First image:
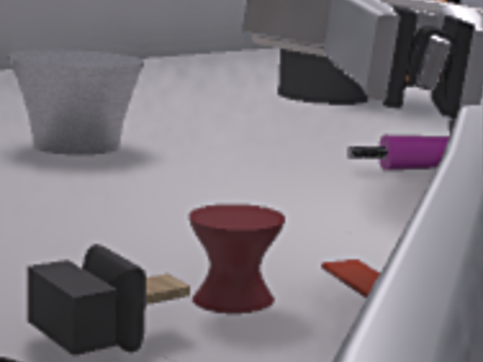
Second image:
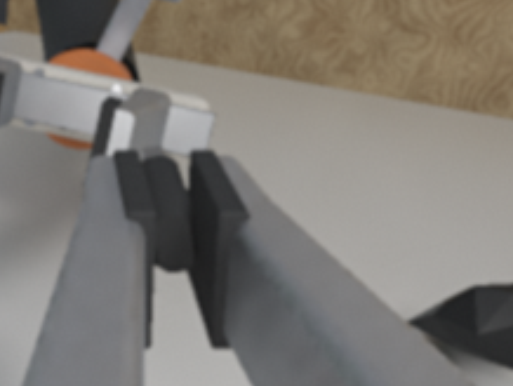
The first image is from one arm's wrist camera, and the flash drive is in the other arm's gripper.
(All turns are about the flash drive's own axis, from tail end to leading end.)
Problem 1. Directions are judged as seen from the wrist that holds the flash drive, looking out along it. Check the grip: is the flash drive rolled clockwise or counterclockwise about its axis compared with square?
counterclockwise

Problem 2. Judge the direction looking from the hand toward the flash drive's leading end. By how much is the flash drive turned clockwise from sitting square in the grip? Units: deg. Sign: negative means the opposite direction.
-10

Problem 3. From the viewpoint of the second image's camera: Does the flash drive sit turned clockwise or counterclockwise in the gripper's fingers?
counterclockwise
